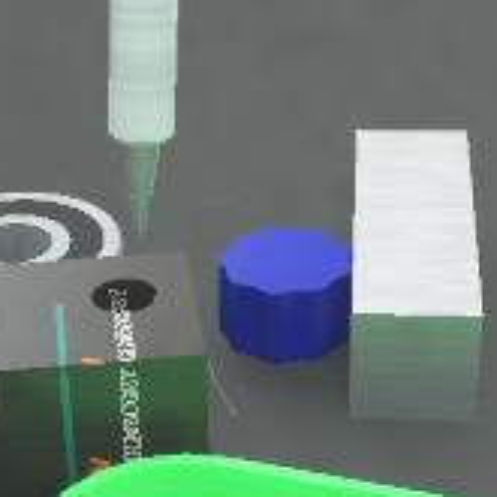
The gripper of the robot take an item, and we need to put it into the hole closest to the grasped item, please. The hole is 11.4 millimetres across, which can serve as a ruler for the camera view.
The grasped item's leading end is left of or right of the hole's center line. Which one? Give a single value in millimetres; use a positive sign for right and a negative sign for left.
3
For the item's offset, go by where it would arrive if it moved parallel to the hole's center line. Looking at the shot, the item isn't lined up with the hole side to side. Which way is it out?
Right
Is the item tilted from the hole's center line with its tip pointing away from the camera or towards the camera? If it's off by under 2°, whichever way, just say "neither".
Towards
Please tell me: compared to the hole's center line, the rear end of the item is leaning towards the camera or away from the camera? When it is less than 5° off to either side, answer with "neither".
Away
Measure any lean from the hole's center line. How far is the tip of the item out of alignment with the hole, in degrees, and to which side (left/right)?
4 degrees, left
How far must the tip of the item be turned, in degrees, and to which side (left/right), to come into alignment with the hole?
4 degrees, right
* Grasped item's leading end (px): [139, 236]
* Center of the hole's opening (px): [124, 295]
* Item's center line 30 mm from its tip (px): [142, 61]
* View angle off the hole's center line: 59°
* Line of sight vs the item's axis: 69°
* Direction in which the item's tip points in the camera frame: [-0.01, 0.89, 0.45]
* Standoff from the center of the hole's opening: 11 mm
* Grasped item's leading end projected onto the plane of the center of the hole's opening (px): [142, 293]
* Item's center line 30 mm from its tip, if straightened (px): [131, 70]
